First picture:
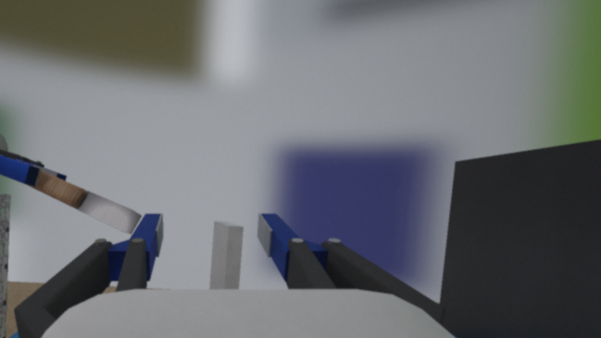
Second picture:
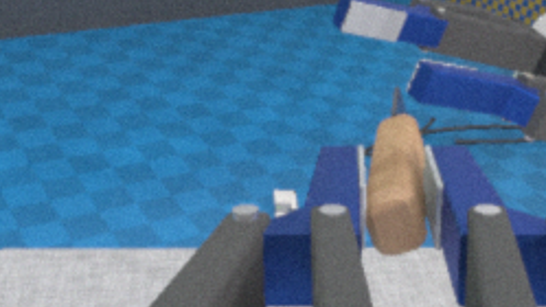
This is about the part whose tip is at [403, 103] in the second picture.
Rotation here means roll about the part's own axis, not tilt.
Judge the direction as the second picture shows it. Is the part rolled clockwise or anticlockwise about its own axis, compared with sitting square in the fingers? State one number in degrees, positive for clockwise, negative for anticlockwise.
-18
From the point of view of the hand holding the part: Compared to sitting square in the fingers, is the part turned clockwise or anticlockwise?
anticlockwise
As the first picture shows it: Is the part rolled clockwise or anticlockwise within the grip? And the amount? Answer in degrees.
clockwise, 18 degrees
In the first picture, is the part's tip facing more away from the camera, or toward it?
toward
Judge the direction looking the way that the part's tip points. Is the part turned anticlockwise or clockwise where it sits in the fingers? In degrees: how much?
anticlockwise, 18 degrees
